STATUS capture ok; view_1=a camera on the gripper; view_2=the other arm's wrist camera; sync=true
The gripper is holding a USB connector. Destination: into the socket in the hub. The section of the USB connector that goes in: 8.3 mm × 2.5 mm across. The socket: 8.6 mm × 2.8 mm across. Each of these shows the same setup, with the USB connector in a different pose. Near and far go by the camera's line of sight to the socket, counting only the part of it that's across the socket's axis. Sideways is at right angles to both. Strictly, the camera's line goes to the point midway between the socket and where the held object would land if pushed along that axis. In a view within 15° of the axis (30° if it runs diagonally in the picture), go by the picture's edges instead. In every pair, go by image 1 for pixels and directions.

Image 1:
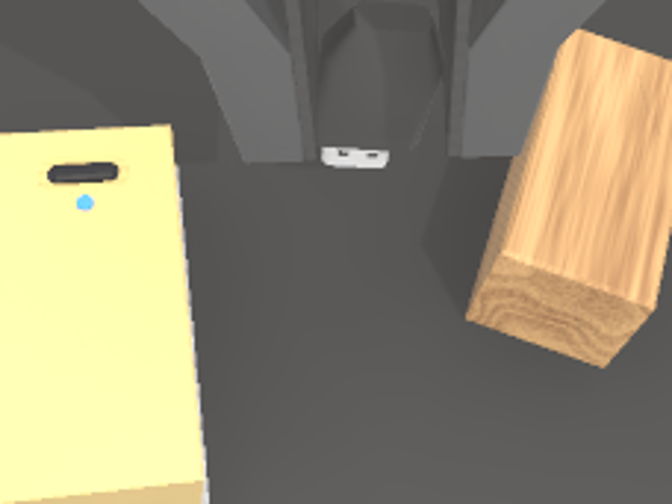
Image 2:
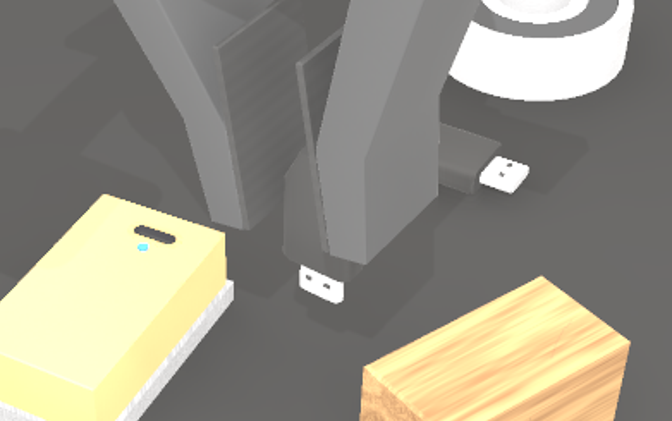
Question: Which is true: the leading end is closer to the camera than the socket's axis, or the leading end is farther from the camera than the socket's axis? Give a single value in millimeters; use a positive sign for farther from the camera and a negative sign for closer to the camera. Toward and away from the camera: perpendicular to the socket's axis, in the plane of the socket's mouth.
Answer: +5.5
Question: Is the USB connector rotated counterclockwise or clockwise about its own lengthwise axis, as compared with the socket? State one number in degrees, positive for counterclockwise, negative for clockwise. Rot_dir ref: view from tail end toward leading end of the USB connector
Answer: -8

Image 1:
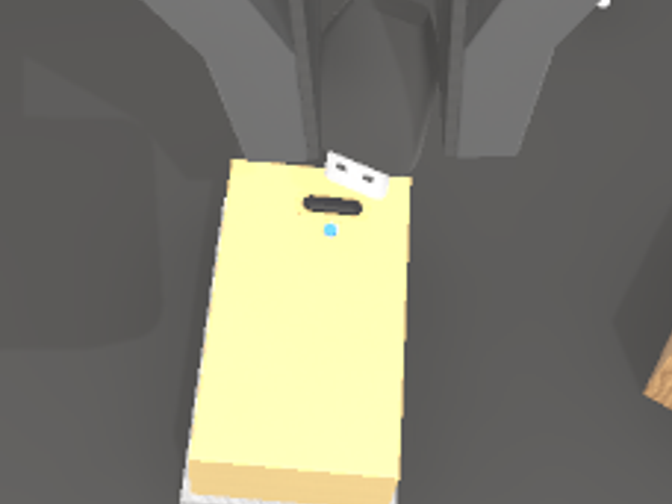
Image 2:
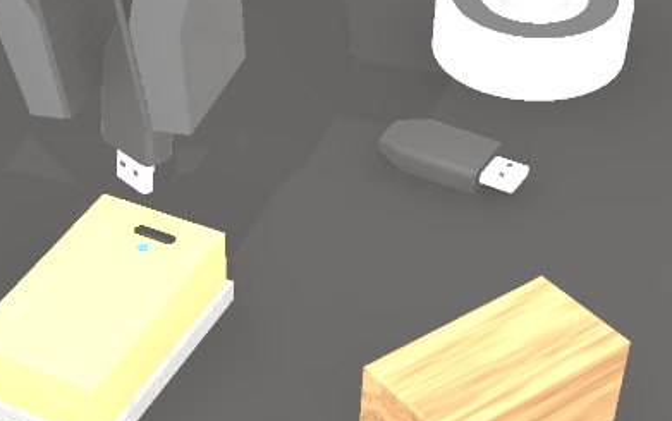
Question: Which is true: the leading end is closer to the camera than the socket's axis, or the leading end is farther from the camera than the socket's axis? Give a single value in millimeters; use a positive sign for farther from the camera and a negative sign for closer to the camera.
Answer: -8.4
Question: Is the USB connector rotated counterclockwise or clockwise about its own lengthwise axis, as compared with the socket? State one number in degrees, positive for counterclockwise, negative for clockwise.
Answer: -21

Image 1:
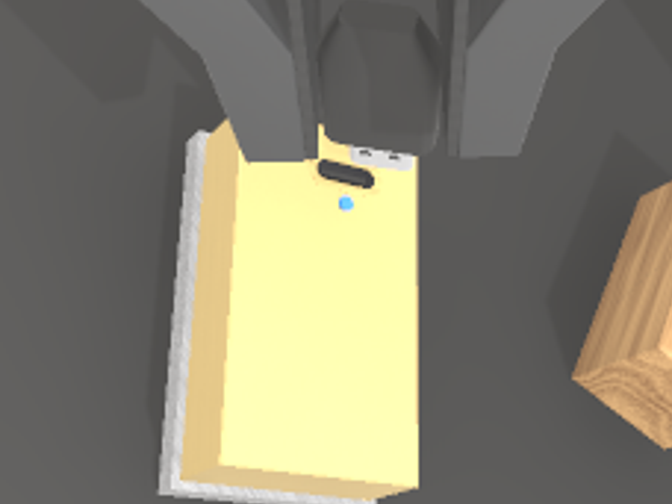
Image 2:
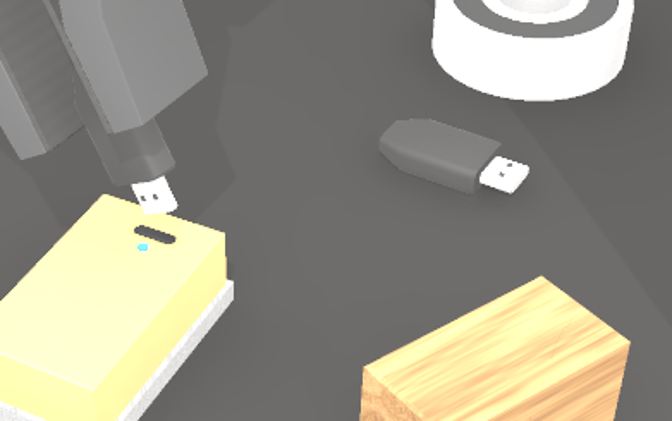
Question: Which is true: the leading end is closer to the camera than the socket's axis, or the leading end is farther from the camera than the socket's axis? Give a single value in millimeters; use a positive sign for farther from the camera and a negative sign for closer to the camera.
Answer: +1.2
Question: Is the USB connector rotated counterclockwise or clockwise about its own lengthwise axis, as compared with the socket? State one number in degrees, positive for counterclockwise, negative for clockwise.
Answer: -12
